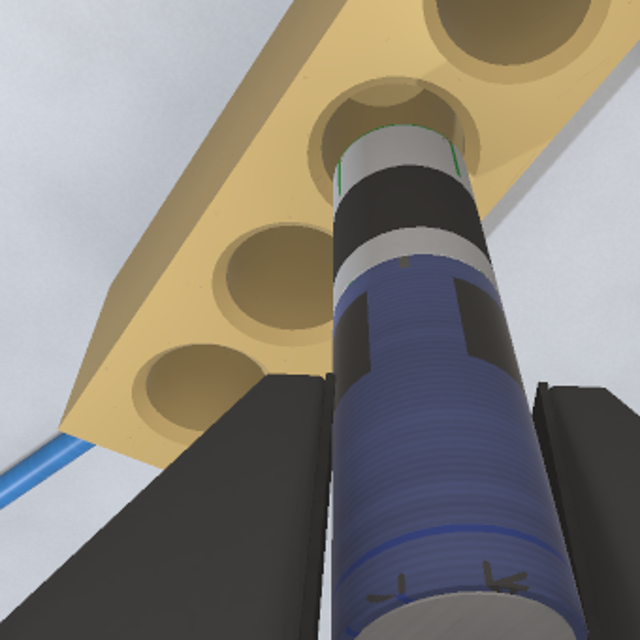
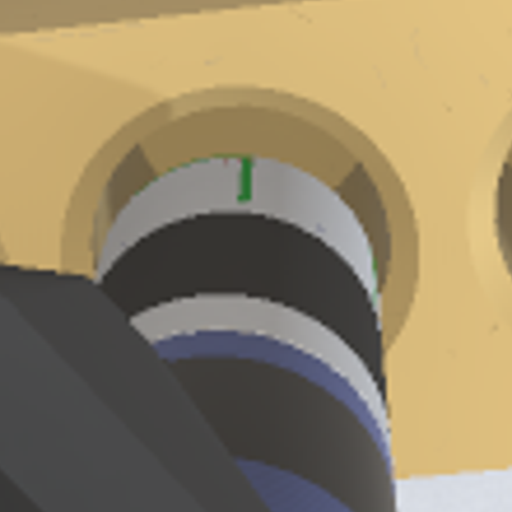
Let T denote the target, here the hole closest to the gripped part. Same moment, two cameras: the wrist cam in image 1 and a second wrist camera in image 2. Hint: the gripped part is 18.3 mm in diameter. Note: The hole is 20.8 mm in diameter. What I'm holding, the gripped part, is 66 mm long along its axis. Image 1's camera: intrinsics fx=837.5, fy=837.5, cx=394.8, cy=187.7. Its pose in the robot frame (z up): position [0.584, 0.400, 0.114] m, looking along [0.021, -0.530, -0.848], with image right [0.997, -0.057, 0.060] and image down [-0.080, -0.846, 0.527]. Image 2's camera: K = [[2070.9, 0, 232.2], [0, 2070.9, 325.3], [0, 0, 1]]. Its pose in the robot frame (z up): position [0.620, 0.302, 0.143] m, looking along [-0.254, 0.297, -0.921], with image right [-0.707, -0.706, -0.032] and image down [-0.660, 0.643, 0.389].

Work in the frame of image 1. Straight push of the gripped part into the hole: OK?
Yes. It's lined up and straight, so push it straight in.
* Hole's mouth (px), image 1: x=394, y=156
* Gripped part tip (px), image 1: x=400, y=182
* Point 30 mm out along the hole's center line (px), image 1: x=410, y=288
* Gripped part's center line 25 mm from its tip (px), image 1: x=415, y=299
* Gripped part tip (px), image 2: x=237, y=285
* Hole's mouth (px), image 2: x=239, y=259
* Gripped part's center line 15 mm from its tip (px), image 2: x=229, y=380
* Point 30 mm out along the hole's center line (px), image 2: x=224, y=455
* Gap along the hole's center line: 6.4 mm
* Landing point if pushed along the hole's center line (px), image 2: x=239, y=250
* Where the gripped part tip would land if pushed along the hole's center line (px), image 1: x=397, y=158
